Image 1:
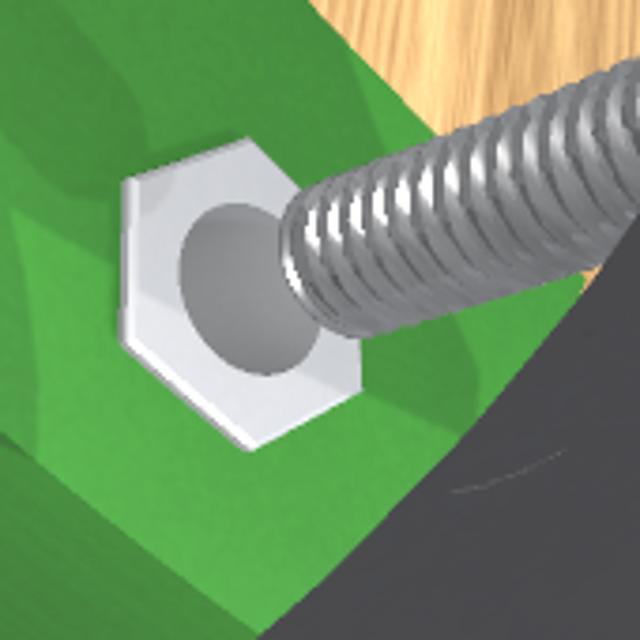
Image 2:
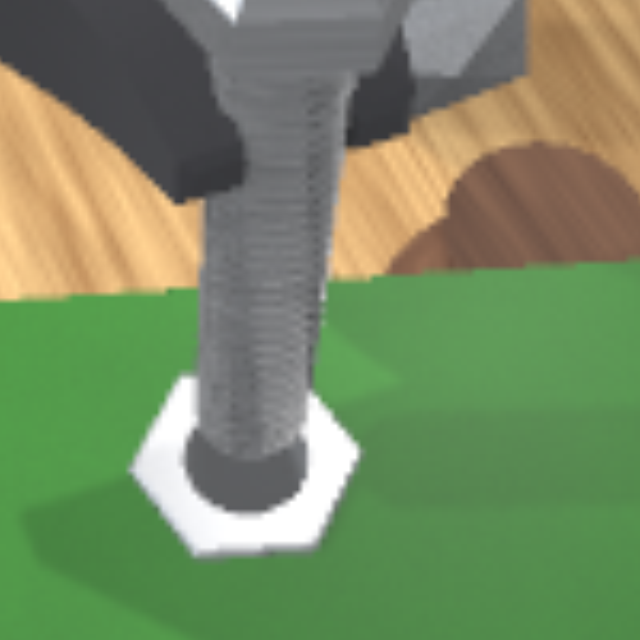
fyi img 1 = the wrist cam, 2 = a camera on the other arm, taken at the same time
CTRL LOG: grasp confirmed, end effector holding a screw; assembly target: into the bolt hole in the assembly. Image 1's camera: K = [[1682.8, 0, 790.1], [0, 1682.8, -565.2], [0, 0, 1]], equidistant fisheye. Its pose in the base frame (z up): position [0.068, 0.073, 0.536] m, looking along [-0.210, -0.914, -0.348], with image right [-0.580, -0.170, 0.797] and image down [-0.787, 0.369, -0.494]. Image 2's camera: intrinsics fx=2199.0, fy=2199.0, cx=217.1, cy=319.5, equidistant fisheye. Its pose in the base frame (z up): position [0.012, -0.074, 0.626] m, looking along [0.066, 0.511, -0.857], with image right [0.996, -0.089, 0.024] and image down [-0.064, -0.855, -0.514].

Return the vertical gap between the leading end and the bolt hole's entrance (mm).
8.5
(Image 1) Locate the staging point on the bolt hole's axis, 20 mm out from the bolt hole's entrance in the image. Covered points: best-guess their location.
(476, 217)
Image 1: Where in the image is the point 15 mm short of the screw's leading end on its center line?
(519, 199)
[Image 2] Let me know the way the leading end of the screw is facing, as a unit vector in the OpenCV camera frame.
[-0.03, 0.51, 0.86]
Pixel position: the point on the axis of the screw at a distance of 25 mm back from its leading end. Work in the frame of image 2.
(265, 255)
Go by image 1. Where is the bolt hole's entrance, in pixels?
(252, 288)
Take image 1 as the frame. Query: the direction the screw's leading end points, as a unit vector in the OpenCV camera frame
[-0.79, 0.50, 0.35]
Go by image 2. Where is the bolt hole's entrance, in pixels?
(246, 458)
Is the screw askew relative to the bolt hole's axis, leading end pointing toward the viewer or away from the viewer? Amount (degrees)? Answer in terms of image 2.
0°
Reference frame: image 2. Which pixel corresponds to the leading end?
(251, 412)
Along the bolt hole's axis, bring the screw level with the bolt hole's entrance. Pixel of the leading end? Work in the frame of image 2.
(247, 457)
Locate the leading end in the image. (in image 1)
(338, 261)
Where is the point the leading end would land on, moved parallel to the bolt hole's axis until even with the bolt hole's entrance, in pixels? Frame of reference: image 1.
(251, 287)
